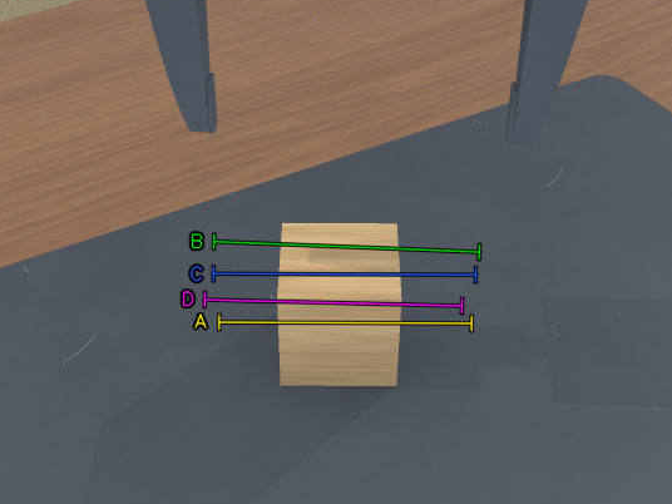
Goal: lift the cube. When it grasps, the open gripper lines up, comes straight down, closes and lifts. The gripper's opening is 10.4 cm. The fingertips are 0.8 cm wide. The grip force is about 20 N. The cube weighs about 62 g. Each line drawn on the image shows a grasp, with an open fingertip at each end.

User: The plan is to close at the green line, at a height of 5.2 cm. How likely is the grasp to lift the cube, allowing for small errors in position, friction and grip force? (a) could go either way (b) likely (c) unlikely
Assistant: c
